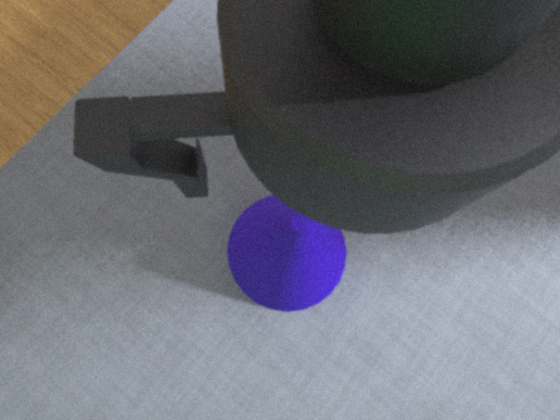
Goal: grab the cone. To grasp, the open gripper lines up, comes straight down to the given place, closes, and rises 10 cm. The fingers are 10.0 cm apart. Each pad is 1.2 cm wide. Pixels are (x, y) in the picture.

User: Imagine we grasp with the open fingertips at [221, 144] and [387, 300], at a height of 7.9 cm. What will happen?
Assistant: The fingers miss it, and close on air.
